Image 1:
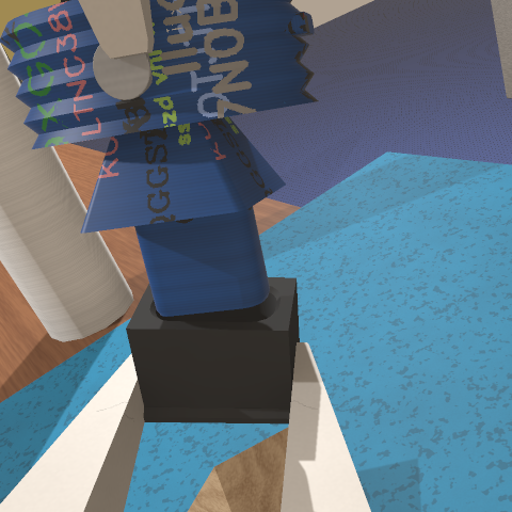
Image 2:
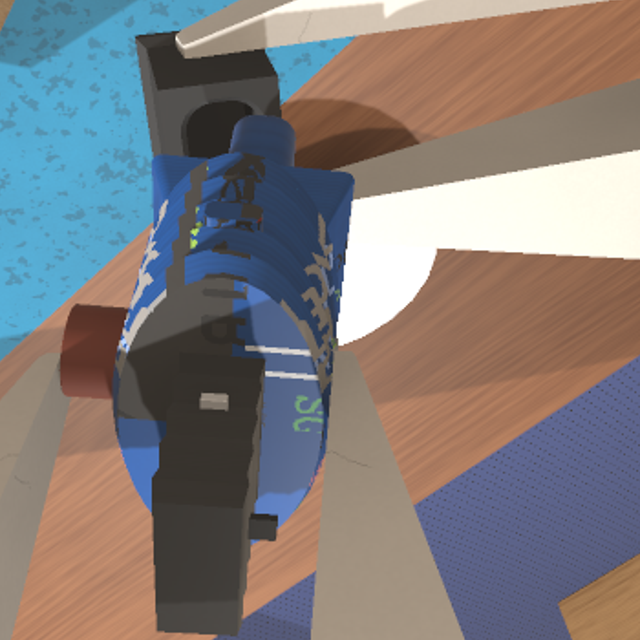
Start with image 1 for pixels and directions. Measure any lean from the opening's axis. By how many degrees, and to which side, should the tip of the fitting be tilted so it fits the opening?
5° to the left
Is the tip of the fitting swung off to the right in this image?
Yes.
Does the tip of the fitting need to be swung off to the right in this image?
No.
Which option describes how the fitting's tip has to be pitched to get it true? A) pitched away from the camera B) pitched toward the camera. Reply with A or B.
A
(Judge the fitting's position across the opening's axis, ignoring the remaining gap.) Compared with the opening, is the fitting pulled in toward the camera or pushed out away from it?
Pulled in
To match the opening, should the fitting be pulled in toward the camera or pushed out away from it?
Pushed out
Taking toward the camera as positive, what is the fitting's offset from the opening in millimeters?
5.2 mm
